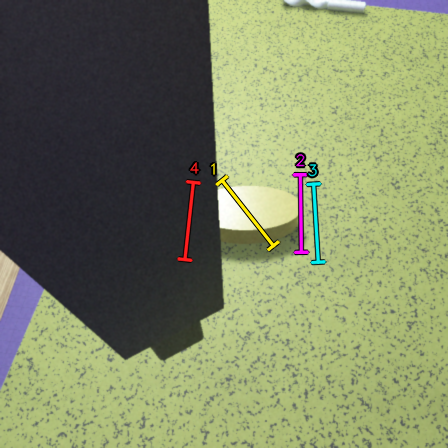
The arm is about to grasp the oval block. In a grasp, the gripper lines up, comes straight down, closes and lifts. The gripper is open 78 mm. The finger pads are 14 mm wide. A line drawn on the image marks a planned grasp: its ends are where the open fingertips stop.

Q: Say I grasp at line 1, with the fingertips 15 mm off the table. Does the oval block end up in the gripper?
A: Yes
